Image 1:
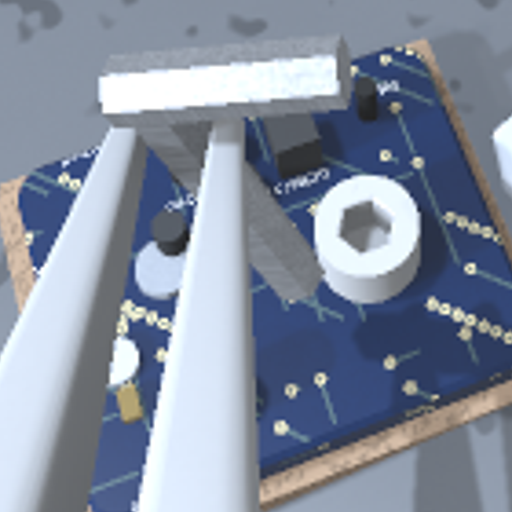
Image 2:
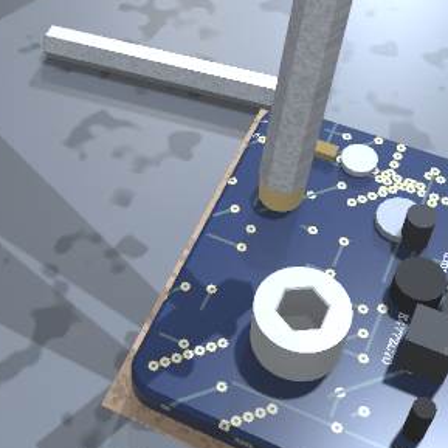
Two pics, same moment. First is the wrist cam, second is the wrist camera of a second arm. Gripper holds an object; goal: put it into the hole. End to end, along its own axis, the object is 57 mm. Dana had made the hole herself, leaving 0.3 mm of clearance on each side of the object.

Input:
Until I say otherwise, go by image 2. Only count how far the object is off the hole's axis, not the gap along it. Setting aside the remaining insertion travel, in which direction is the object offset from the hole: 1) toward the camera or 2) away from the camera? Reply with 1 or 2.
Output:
2
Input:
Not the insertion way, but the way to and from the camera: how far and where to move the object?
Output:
12.4 mm closer to the camera
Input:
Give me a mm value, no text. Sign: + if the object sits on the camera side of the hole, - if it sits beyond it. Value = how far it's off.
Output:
-12.4
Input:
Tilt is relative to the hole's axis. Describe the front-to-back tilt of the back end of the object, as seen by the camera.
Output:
Leaning away from the camera
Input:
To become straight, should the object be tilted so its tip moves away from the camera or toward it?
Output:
It should be tilted so its tip moves away from the camera.
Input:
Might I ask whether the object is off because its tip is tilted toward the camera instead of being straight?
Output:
Yes
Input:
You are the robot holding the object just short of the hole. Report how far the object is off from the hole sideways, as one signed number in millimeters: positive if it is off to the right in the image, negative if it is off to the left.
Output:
-5.5 mm
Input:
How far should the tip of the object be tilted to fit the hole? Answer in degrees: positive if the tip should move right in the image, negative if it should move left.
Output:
+4°
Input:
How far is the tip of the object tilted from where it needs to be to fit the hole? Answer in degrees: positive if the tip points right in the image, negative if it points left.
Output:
-4°
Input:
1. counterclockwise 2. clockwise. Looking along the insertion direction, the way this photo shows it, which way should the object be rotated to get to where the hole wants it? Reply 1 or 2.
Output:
1
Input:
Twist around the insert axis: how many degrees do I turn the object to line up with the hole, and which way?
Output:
21°, counterclockwise
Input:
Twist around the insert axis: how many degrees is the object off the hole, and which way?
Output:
21°, clockwise
